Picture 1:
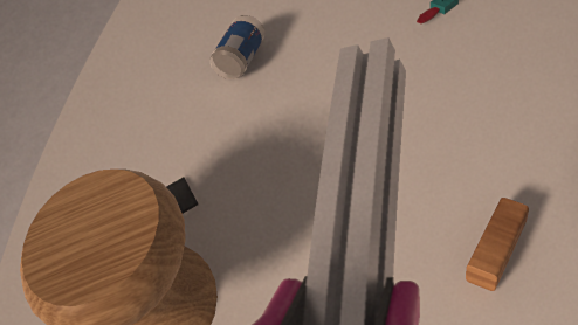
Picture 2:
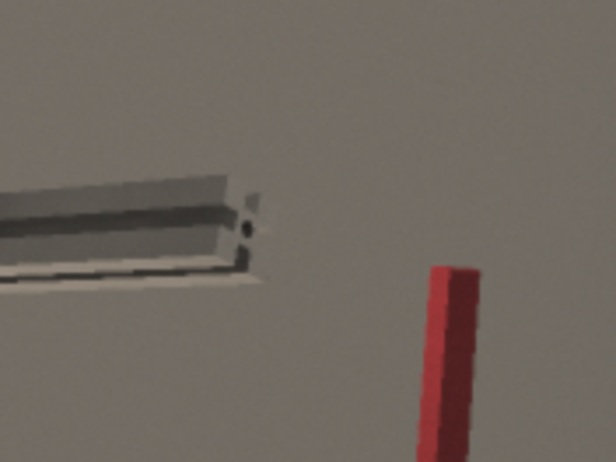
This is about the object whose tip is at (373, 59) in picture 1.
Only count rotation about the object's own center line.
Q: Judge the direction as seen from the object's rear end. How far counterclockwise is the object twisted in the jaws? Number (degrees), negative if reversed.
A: 15
